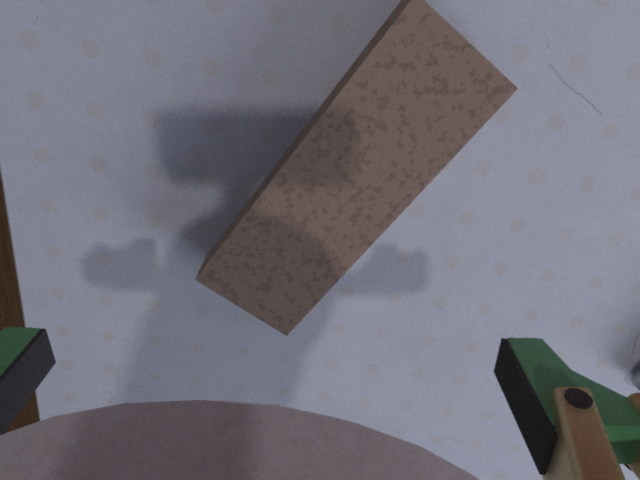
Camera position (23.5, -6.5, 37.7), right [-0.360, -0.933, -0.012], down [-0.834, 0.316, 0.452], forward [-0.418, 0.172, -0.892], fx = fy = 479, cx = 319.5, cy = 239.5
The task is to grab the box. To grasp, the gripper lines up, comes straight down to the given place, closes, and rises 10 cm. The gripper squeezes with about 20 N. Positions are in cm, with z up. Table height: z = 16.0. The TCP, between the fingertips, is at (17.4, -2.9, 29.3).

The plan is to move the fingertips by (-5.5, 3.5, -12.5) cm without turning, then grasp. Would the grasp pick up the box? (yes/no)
no

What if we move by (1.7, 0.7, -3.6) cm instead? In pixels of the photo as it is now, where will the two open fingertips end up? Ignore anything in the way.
(61, 222) and (419, 229)

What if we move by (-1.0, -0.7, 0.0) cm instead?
(105, 370) and (538, 379)
